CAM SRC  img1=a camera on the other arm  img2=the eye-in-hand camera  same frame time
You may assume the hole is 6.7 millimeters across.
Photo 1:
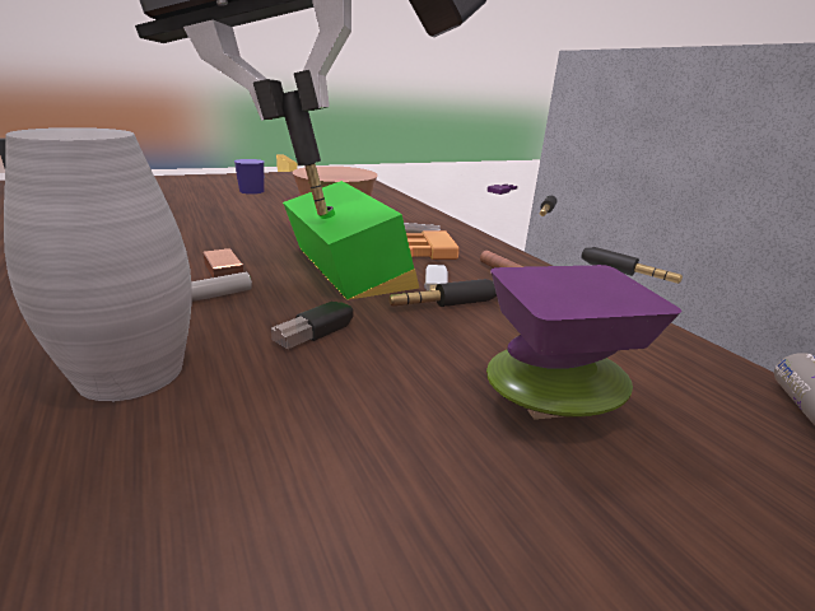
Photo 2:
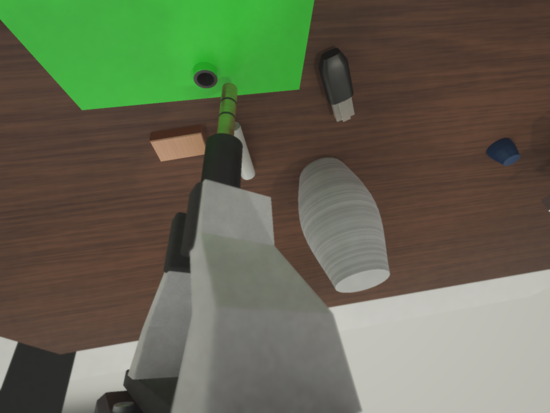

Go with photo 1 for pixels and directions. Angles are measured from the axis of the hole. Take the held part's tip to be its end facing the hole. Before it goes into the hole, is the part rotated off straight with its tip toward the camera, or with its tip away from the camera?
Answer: It's rotated with its tip toward the camera.
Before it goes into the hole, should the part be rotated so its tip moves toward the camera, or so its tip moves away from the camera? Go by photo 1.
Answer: It should be rotated so its tip moves away from the camera.
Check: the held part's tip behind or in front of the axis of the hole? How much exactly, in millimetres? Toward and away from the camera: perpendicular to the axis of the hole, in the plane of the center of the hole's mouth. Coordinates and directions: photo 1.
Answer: In front, 9.9 mm
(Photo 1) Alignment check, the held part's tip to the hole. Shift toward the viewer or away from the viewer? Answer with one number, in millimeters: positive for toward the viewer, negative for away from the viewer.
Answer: -9.9
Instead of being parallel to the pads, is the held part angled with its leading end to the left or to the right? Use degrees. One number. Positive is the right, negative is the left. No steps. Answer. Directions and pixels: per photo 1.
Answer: 0
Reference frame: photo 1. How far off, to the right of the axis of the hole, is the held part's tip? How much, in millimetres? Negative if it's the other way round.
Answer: -2.5
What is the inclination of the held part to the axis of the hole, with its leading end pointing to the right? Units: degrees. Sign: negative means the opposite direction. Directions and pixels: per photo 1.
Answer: -3
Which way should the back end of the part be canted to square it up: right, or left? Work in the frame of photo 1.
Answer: It should be canted left.
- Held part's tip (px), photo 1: (323, 215)
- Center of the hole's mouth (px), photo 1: (326, 209)
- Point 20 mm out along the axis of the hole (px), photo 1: (315, 177)
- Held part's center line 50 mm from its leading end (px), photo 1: (299, 126)
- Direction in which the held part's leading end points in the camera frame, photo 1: [0.19, 0.90, 0.38]
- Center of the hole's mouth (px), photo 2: (205, 79)
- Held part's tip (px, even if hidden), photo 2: (230, 87)
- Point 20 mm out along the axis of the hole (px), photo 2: (209, 121)
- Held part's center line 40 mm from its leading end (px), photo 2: (222, 168)
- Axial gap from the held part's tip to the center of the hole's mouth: 0.5 mm
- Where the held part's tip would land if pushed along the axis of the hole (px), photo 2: (229, 86)
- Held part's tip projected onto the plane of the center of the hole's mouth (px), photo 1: (323, 216)
